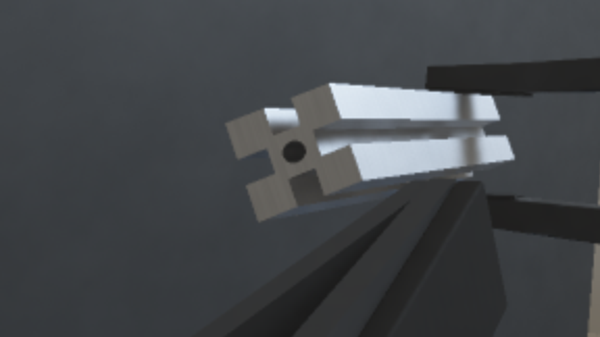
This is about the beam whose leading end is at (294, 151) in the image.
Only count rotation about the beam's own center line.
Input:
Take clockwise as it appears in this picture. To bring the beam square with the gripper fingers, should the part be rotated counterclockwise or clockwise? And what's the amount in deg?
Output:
Clockwise, 25°
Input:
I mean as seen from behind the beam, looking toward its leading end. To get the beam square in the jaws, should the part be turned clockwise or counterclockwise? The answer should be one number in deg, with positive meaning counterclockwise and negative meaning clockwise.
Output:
+25
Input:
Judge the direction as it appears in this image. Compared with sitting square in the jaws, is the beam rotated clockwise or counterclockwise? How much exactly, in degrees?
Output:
Counterclockwise, 25°
